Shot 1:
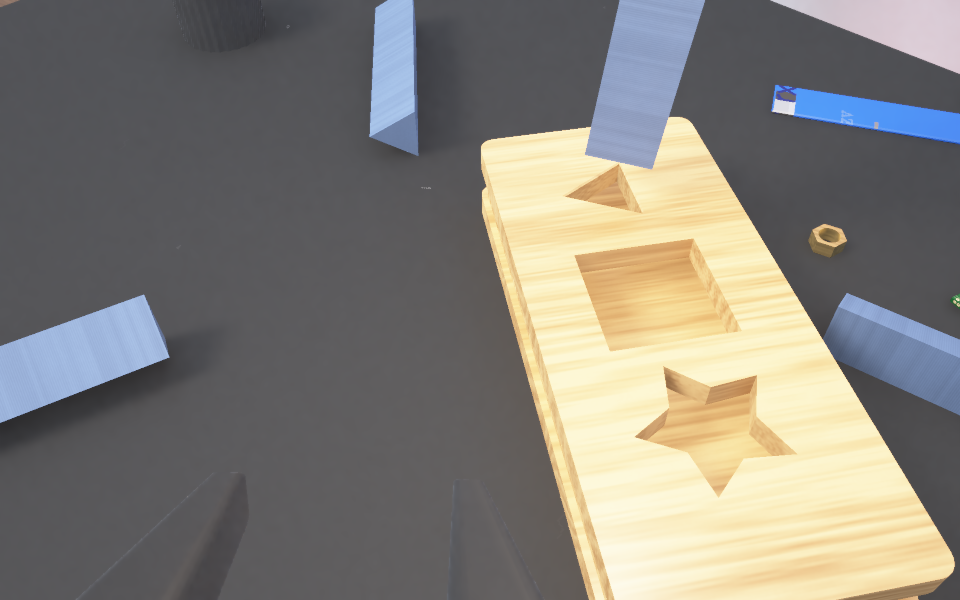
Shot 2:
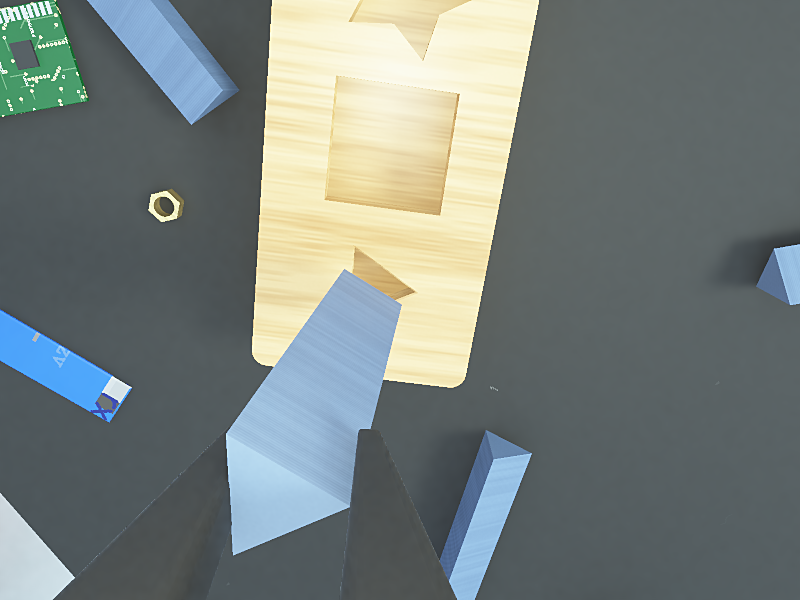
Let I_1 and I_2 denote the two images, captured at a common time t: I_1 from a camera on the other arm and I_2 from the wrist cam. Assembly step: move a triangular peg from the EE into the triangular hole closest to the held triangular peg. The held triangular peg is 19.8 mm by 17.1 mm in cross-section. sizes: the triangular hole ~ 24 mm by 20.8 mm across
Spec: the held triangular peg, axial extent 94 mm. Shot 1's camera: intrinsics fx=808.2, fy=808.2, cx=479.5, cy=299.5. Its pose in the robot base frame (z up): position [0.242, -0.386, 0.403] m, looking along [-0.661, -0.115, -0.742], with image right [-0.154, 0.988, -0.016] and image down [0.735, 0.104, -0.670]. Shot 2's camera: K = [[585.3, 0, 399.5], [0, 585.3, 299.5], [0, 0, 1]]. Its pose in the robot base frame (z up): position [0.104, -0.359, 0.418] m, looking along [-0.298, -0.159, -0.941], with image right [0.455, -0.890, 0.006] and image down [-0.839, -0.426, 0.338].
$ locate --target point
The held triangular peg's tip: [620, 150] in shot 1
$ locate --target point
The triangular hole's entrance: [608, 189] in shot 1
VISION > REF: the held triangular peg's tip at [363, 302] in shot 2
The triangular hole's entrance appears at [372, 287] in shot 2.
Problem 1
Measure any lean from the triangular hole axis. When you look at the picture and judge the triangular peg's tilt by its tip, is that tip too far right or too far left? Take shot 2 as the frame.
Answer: The tip is too far right.
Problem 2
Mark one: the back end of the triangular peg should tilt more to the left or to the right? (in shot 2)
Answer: right
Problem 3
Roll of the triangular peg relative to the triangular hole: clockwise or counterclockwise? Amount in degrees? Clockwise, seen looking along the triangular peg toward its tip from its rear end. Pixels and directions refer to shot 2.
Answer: 5.9 deg counterclockwise
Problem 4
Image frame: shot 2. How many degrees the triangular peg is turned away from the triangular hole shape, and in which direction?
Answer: 5.9° counterclockwise
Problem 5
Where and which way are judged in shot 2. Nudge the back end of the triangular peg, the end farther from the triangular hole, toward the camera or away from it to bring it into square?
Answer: Away from it
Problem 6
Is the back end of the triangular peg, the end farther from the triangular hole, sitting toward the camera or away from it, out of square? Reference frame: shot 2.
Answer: Toward the camera
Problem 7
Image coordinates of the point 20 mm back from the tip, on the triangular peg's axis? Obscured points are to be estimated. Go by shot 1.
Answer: [636, 92]
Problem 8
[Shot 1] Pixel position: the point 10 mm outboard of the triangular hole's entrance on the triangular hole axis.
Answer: [612, 163]
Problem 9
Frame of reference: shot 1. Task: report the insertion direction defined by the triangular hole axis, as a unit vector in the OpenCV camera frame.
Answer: [0.02, 0.67, 0.74]
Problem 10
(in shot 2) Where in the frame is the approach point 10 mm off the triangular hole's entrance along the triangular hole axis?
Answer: [371, 297]
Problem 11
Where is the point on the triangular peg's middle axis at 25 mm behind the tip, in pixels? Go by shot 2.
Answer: [349, 331]
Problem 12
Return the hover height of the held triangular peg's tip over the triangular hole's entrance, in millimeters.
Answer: 14
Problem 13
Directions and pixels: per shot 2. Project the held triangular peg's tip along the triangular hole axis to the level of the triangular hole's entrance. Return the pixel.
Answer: [365, 286]
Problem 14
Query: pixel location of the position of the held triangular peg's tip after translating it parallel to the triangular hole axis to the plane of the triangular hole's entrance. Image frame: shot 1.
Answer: [615, 188]
